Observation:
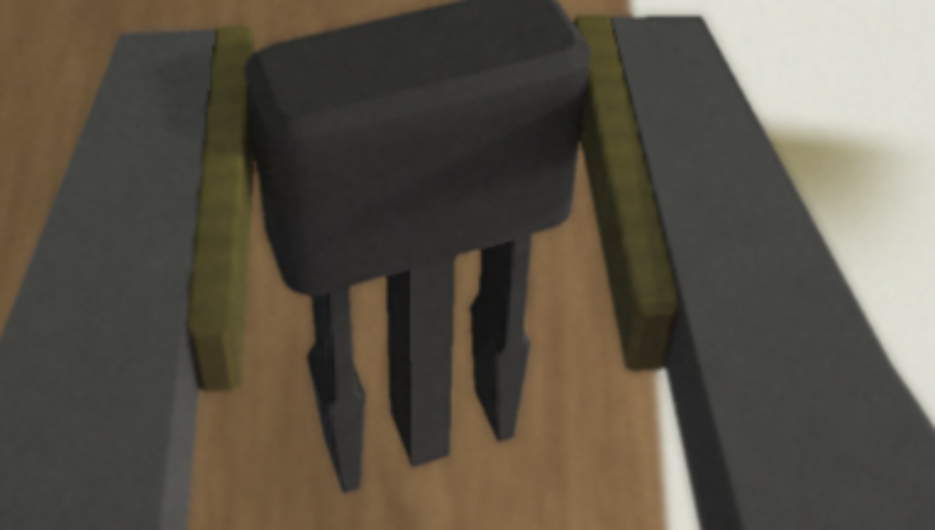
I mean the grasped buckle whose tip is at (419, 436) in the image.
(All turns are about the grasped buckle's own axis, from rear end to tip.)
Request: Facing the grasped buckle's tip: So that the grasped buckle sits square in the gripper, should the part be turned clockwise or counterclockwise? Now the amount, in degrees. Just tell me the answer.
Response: Counterclockwise, 17°
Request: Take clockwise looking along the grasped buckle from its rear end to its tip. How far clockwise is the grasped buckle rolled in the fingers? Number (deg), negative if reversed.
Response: -17
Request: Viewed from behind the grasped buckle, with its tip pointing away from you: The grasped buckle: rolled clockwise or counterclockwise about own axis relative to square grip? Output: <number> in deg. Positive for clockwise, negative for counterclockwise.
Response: -17
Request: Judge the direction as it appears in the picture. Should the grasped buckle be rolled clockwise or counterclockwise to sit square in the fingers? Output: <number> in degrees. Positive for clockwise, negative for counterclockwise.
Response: 17
